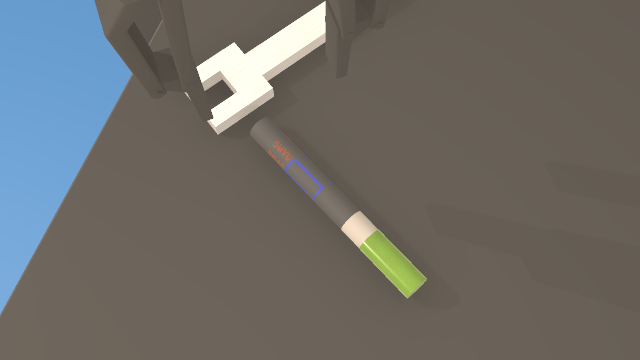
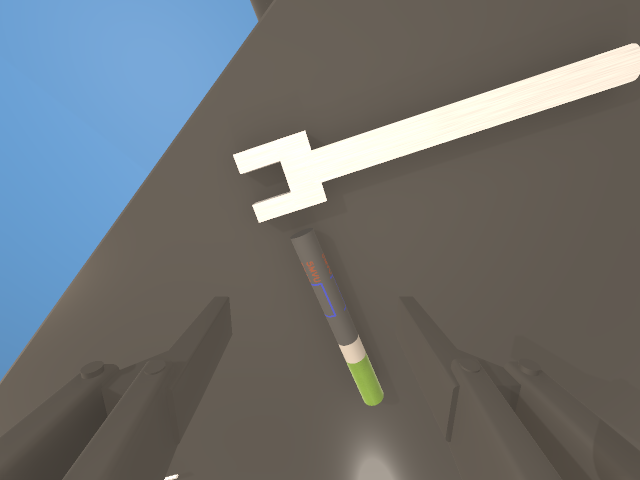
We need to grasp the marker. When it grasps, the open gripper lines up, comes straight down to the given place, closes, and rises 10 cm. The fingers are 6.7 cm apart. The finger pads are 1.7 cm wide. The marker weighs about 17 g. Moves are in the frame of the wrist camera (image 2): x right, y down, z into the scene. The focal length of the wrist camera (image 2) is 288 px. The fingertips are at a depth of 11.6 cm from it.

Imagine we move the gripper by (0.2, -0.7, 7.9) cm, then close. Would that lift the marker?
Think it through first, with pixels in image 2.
Open fingertips: (269, 274) and (368, 274)
Their height above the table: 0.6 cm
Way in: clear.
The fingers overlap it by 1.0 cm from their tips.
Width at the pads: 2.3 cm
Once gripped, the pads press on it head-on.
Weight: about 17 g
Center of mass: (340, 322), 3.9 cm horizontally from the middle of where it's gripped
The pads can hold that.
Answer: Yes.
